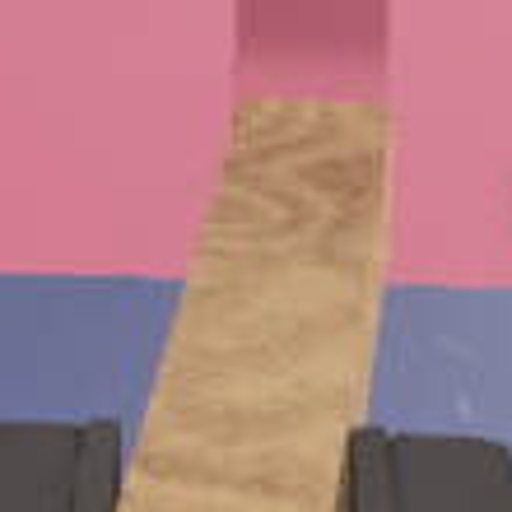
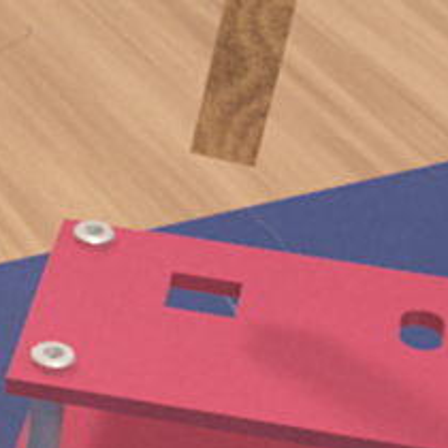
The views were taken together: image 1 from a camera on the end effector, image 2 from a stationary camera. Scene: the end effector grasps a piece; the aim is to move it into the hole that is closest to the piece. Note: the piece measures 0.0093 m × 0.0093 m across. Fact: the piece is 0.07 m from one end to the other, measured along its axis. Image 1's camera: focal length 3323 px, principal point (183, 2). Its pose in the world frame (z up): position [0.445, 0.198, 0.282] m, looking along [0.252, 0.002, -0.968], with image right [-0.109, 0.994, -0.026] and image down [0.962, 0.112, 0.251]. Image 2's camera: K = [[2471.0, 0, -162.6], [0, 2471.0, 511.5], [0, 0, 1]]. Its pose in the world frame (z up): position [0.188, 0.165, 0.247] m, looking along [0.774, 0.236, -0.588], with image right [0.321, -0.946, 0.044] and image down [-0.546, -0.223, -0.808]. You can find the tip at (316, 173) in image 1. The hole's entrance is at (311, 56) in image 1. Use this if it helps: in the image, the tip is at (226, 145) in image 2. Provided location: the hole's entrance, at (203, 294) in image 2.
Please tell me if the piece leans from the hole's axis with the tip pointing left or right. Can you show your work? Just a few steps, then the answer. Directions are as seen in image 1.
Tip at (316, 173)
30 mm back along its center line: (279, 343)
If it were straight, that would be at (323, 343)
The difference has a component of 43.6 px left
At about 18.8 px/mm, that's 43.6 / 18.8 = 2.3 mm
Its tail end leans asin(2.3 / 30) = 4° that way, so its tip points right
So: right
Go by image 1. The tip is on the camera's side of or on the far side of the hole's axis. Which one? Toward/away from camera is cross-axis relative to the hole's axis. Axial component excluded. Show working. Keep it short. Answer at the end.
Image 1: tip at (316, 173), hole at (311, 56)
Image 2: tip at (226, 145), hole at (203, 294)
Let g be the gap along the axis, d the offset away from image 1's camera, and s the offset to the right in image 1
s ≈ 0.0 mm
In image 1 it looks 7.3 mm out along the axis: 0.27 g + 0.96 d = 7.3
In image 2 it looks 21.3 mm out along the axis: 0.86 g + 0.5 d - 0.01 s = 21.3
Solving: g = 24.3 mm, d = 0.8 mm
So: far side
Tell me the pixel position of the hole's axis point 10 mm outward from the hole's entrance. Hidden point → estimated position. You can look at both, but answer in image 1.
(313, 96)
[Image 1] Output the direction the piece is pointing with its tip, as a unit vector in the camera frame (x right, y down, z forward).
[0.10, -0.25, 0.96]
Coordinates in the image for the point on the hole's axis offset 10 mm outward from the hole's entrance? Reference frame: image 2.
(212, 235)
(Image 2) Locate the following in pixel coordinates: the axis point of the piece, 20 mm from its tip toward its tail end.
(257, 16)
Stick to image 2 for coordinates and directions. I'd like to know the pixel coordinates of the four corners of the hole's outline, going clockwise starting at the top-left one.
(172, 271), (243, 283), (235, 318), (162, 307)
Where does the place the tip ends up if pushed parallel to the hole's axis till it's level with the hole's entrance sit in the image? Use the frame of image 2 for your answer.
(203, 292)
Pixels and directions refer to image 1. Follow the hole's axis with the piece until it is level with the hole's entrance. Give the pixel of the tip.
(311, 67)
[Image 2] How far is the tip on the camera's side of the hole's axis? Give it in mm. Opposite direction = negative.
-0.8
